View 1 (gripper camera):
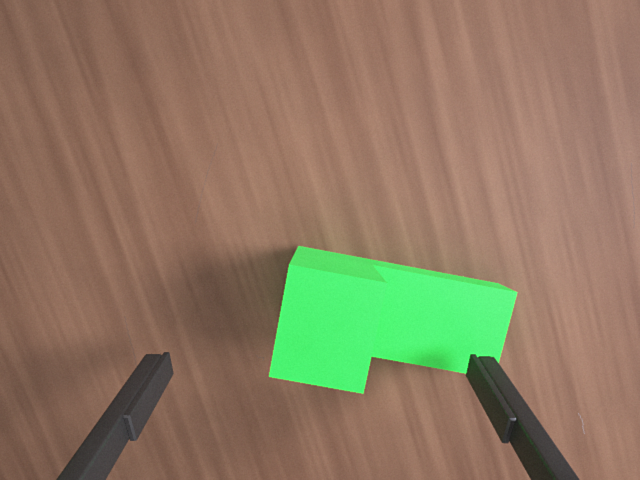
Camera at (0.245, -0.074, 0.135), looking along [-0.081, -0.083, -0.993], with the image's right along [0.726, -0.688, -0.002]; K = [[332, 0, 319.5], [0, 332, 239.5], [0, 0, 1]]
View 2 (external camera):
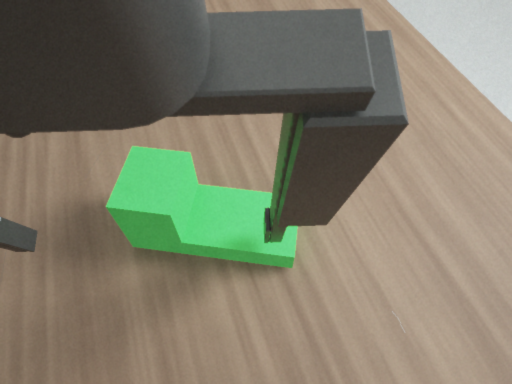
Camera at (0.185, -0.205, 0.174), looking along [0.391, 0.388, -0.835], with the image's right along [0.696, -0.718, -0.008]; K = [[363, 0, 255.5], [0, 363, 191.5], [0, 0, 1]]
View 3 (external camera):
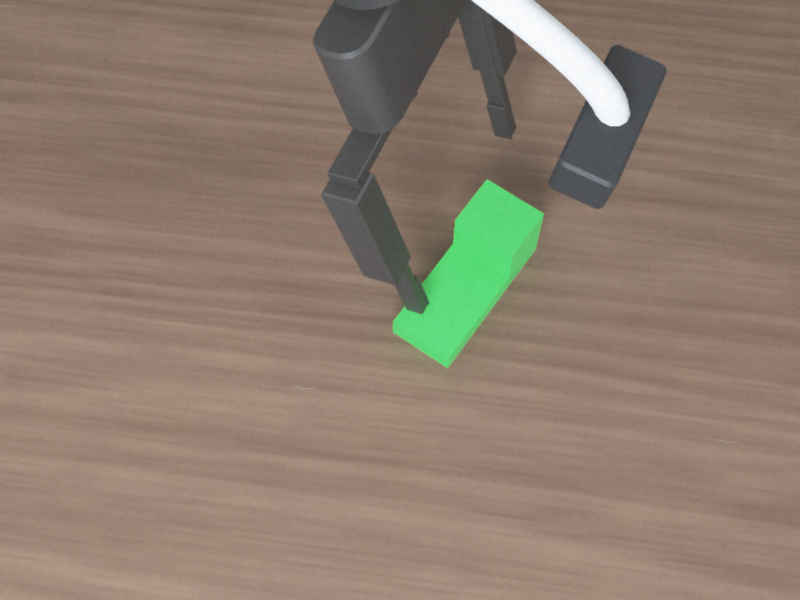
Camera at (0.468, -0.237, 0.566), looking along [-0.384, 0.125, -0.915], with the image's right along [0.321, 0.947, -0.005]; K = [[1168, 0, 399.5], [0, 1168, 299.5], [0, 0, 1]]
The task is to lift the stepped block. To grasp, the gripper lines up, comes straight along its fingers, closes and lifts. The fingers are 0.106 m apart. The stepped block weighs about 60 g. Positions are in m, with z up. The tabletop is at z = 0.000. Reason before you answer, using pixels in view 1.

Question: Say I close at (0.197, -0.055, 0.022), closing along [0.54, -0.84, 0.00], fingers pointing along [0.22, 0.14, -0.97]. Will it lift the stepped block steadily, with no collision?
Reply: Open fingertips: (27, 222) and (331, 293)
Their height above the table: 0.022 m
Way in: a finger hits the stepped block at (331, 341).
Answer: No
